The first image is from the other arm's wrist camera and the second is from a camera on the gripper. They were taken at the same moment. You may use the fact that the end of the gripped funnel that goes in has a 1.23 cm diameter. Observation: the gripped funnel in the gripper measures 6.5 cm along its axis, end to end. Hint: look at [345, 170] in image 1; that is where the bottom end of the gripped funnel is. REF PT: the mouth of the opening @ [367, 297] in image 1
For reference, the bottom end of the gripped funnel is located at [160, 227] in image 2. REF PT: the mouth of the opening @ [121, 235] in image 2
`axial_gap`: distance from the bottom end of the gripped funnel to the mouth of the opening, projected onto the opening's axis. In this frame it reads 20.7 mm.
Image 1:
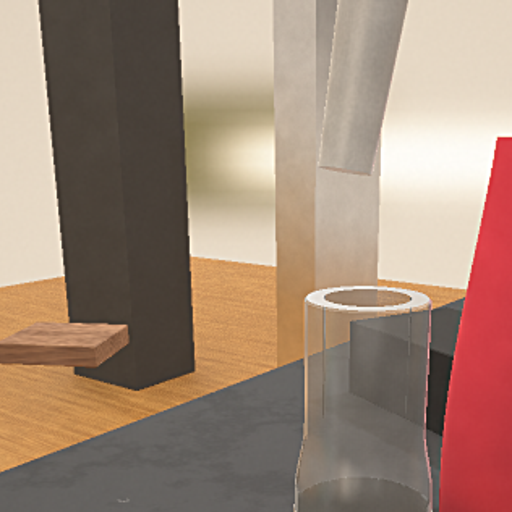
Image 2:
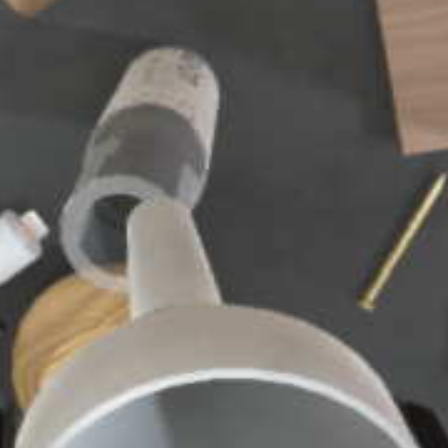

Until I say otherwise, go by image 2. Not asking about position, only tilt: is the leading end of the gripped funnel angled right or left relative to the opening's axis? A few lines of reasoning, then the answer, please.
Leading end at [160, 227]
30 mm back along its center line: [181, 338]
If it were straight, that would be at [136, 323]
The difference has a component of 48.5 px right
At about 8.43 px/mm, that's 48.5 / 8.43 = 5.8 mm
Its back end leans asin(5.8 / 30) = 11° that way, so its leading end points left
Answer: Left
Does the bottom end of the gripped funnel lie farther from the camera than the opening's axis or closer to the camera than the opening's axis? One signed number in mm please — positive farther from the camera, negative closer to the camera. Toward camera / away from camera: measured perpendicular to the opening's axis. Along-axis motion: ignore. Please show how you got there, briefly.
Image 2: leading end at [160, 227], opening at [121, 235]
Image 1: leading end at [345, 170], opening at [367, 297]
Let g be the gap along the axis, d the offset away from image 2's camera, and s the offset to the right in image 2
s ≈ 5.4 mm
In image 2 it looks -3.1 mm out along the axis: 0.41 g + 0.91 d - 0.03 s = -3.1
In image 1 it looks 22.8 mm out along the axis: 0.98 g - 0.14 d + 0.14 s = 22.8
Solving: g = 20.7 mm, d = -12.6 mm
Answer: -12.6
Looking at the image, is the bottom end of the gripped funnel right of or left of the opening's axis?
Right
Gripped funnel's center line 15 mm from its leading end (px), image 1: [359, 84]
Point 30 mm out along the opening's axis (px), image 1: [372, 115]
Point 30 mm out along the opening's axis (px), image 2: [94, 317]
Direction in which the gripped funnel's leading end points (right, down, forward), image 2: [0.00, -0.28, 0.96]
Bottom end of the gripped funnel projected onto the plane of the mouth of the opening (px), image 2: [171, 180]
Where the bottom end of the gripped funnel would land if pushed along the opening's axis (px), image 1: [343, 283]
